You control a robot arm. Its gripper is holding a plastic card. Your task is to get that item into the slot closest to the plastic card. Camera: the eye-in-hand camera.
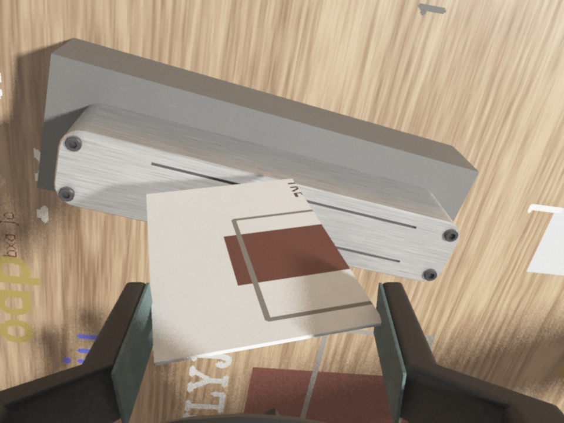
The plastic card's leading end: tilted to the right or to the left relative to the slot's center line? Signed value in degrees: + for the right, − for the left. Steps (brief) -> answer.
Leading end at (221, 186)
50 mm back along its center line: (246, 259)
If it were straight, that would be at (218, 262)
The difference has a component of 27.8 px to the right
At about 3.5 px/mm, that's 27.8 / 3.5 = 7.9 mm
Its tail end leans asin(7.9 / 50) = 9° that way, so its leading end points to the left
So: -9
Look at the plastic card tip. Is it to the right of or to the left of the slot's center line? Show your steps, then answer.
Leading end at (221, 186), slot at (219, 180)
Gap along the axis ≈ 16.5 mm
Pushed straight in, it lands at (222, 169)
Its miss has a component of 2.4 px to the right
Scale that way ≈ 2.53 px/mm
Offset = 2.4 / 2.53 = 0.9 mm
So: right
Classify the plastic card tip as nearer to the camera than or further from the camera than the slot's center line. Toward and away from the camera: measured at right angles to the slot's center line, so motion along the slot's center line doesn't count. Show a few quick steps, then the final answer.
Leading end at (221, 186), slot at (219, 180)
Gap along the axis ≈ 16.5 mm
Pushed straight in, it lands at (222, 169)
Its miss has a component of 11.2 px nearer to the camera
Scale that way ≈ 2.29 px/mm
Offset = 11.2 / 2.29 = 4.9 mm
So: nearer
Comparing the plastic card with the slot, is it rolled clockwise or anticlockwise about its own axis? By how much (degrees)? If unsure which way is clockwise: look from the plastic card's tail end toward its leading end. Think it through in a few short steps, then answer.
Across its leading end, its midline runs from (150, 194) to (288, 179)
Matched to the slot, that would run from (151, 174) to (285, 198)
So it's rolled about 18° anticlockwise
So: anticlockwise, 18°
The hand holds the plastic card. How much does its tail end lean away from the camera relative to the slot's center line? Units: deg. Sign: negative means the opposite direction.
-1
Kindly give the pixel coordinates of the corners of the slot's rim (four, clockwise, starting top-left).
(154, 162), (281, 193), (280, 196), (153, 165)
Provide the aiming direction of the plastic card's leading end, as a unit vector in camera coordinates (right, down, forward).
[-0.25, -0.46, 0.85]
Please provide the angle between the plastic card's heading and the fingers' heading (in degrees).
14°
